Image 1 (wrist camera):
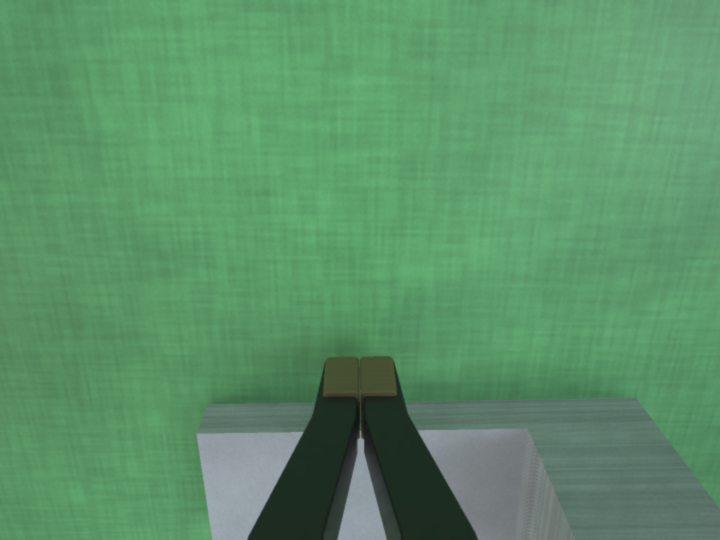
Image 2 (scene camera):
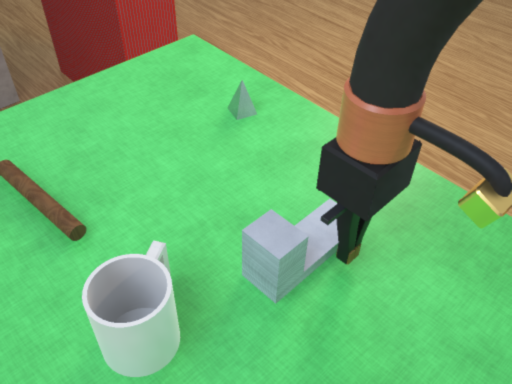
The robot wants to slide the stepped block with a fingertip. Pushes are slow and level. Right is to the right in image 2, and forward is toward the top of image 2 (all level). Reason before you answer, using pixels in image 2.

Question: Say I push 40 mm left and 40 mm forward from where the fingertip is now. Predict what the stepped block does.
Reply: Center of mass: [289, 249]
Path: [347, 255] to [305, 226]
Looking along the push, its line passes 45 mm right of the center of mass.
Pushing on the right turns it counterclockwise.
Answer: It slides, and turns counterclockwise by about 40° (seen from above).
